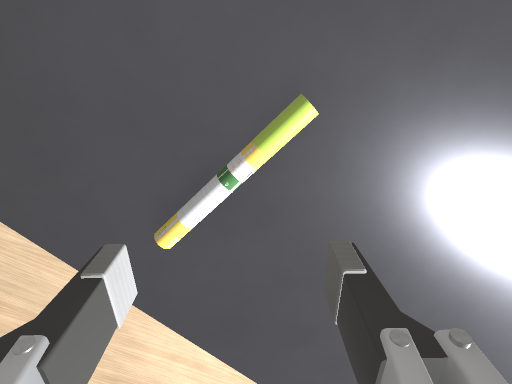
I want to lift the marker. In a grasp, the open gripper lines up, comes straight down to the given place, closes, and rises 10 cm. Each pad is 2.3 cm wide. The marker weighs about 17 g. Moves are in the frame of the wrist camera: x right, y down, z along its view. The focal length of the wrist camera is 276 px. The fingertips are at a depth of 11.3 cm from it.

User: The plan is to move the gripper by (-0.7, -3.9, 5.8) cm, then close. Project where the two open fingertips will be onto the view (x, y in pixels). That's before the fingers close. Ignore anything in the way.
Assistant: (162, 180) and (290, 178)

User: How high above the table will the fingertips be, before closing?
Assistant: 2.1 cm

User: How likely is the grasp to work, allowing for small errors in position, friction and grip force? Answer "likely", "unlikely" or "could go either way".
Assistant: unlikely

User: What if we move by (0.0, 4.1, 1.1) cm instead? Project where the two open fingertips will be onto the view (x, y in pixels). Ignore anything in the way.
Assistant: (143, 355) and (319, 351)

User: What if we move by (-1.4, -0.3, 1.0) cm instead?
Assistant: (111, 257) and (289, 254)

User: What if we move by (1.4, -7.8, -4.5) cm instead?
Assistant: (106, 3) and (427, 1)
